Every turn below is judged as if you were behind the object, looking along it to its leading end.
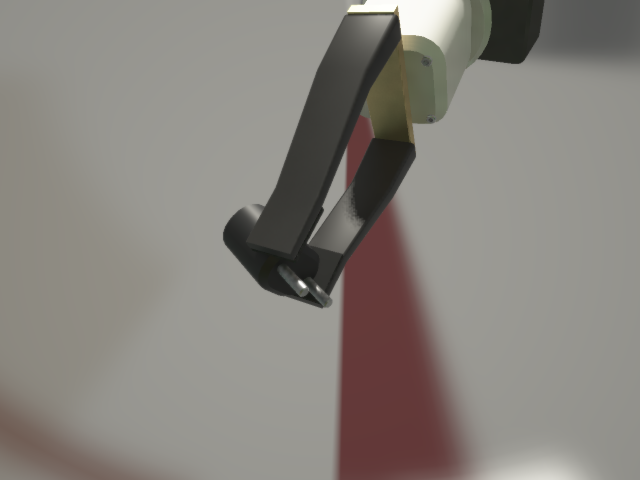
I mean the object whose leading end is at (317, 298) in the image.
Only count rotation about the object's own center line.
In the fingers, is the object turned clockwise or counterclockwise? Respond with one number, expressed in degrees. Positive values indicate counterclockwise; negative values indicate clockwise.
-17
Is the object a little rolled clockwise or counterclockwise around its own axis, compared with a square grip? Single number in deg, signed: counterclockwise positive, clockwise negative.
-17
